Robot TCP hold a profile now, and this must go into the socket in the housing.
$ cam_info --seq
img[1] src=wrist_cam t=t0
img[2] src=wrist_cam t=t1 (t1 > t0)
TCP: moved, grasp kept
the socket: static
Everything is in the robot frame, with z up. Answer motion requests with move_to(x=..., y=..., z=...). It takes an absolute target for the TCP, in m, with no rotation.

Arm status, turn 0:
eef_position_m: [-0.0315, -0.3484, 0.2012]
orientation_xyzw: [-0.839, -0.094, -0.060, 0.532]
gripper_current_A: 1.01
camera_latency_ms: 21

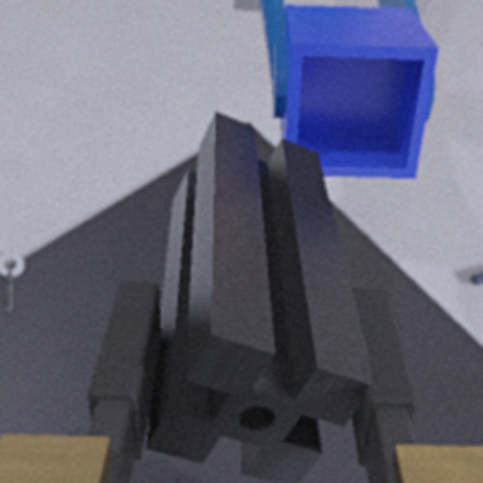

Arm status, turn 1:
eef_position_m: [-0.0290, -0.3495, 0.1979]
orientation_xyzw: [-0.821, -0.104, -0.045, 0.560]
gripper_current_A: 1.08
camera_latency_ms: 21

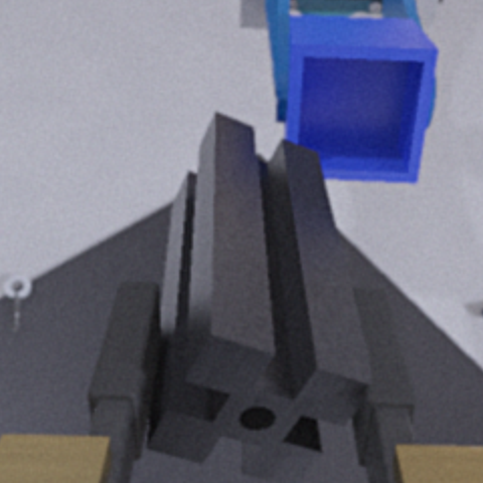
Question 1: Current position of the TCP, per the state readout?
[-0.0290, -0.3495, 0.1979]
